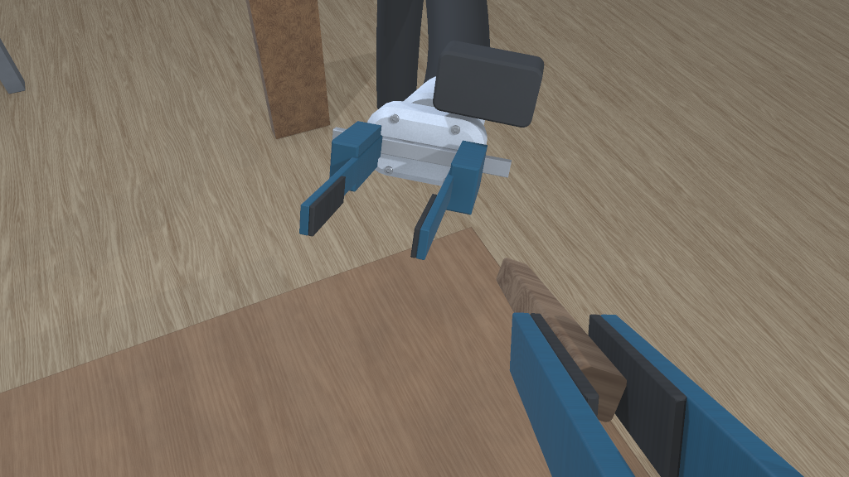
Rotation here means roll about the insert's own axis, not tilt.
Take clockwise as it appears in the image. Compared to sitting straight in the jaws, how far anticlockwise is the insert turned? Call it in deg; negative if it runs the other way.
-17

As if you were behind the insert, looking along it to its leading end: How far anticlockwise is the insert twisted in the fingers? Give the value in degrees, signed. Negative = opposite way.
-17

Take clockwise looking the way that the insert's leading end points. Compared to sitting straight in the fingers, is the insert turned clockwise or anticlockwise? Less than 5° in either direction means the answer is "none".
clockwise

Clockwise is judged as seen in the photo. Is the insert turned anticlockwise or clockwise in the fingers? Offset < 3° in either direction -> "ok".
clockwise

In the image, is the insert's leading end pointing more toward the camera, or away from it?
away
